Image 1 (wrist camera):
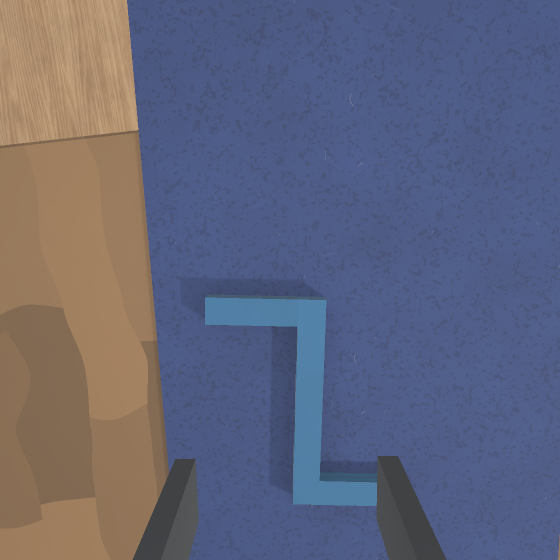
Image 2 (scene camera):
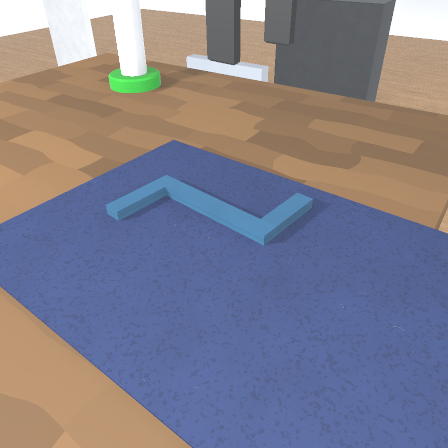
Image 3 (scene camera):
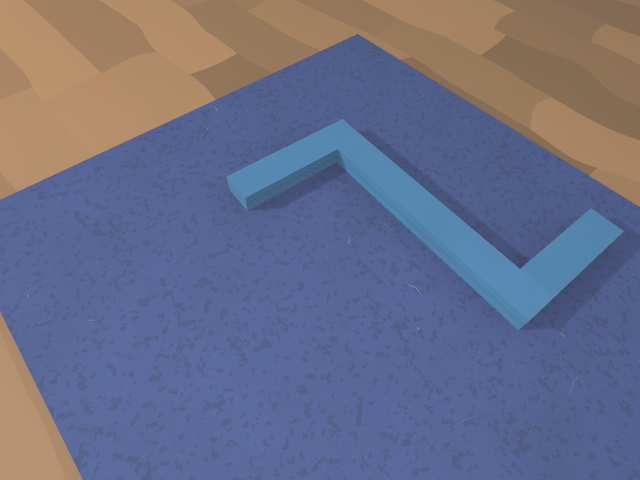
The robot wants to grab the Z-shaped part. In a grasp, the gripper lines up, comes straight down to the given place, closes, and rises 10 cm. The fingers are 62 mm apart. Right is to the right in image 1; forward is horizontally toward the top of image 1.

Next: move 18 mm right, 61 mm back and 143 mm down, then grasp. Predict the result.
It's held firmly, and lifts cleanly.

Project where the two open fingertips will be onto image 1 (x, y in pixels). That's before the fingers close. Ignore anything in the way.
[265, 439] and [356, 438]

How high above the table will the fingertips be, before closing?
6 mm
